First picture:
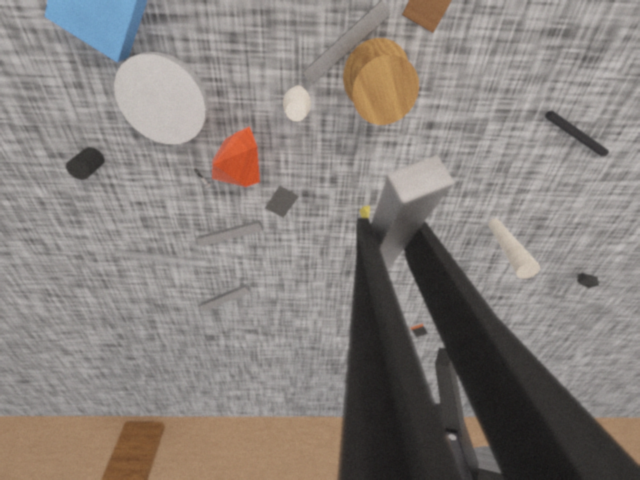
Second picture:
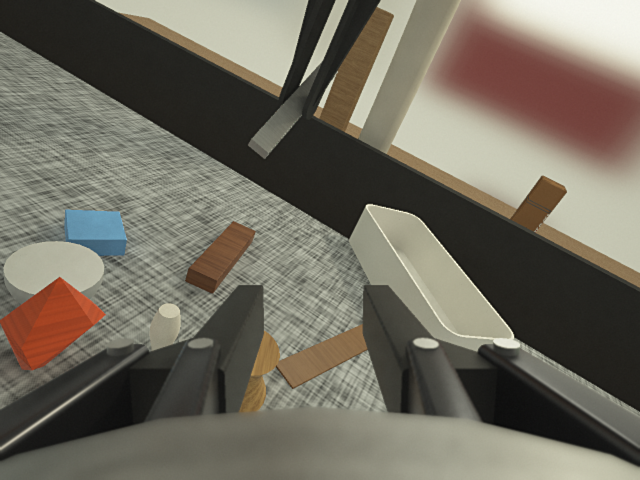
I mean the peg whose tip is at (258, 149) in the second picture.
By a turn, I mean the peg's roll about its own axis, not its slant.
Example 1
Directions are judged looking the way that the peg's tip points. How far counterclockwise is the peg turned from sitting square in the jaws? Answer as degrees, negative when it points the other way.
21

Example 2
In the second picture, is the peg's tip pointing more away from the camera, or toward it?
toward

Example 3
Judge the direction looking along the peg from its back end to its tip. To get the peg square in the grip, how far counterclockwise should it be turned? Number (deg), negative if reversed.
-21

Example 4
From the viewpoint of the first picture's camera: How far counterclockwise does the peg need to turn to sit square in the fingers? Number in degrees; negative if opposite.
-21

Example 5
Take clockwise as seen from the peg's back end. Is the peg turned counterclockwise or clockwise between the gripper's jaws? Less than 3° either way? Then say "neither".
counterclockwise
